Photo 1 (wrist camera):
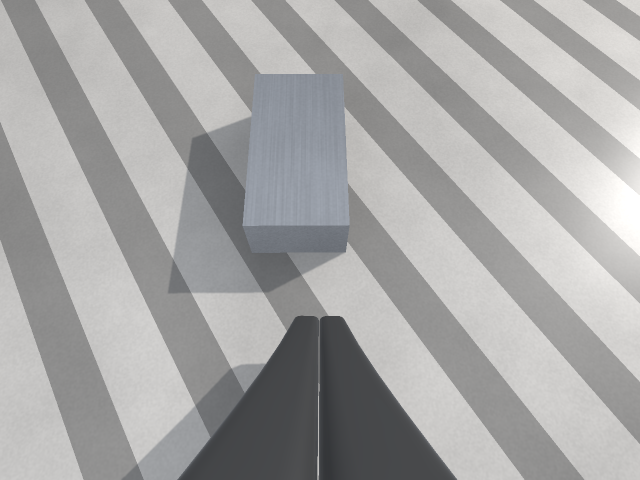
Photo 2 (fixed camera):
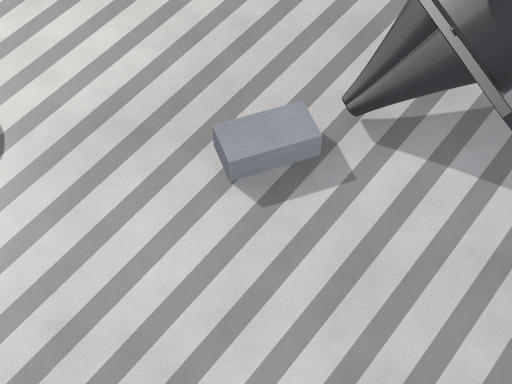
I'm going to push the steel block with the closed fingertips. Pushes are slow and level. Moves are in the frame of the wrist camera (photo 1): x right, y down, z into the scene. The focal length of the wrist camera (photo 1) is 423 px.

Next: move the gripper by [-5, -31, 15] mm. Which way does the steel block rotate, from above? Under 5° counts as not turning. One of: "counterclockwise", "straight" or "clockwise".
straight
